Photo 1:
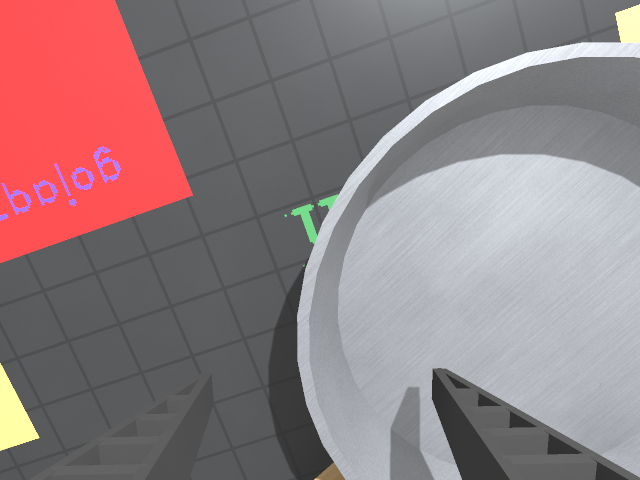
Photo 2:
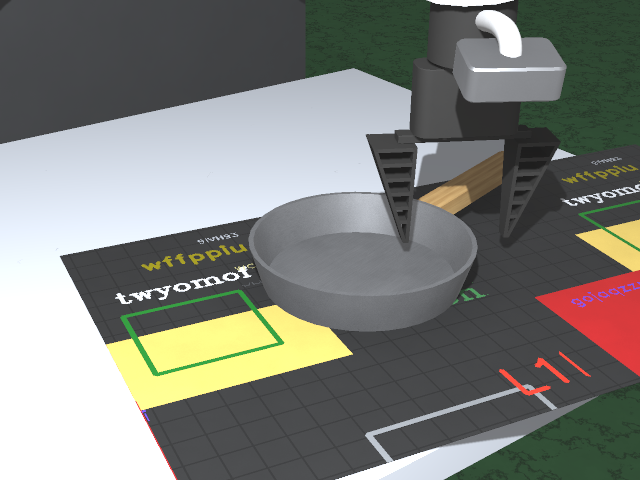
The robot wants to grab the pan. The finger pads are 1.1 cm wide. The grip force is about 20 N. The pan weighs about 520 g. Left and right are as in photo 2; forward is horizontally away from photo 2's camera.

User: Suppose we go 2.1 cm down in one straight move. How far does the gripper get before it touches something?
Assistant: About 1.6 cm
